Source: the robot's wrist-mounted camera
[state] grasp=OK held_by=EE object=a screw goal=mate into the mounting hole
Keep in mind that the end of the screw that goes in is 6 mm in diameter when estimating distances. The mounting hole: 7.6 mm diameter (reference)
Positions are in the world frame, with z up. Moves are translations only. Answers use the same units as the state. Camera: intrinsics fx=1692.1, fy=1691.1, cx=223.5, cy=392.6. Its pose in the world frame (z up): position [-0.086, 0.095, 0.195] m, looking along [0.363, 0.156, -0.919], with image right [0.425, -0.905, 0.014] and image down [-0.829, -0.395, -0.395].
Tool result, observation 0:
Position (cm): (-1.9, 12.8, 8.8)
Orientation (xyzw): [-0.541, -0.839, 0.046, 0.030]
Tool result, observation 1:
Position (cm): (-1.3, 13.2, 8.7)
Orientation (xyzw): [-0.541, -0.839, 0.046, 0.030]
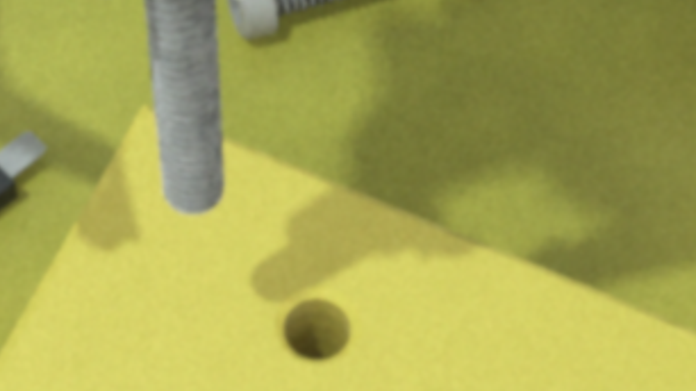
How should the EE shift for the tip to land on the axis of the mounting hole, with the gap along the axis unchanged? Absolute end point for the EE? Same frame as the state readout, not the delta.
(-0.9, 11.9, 8.7)
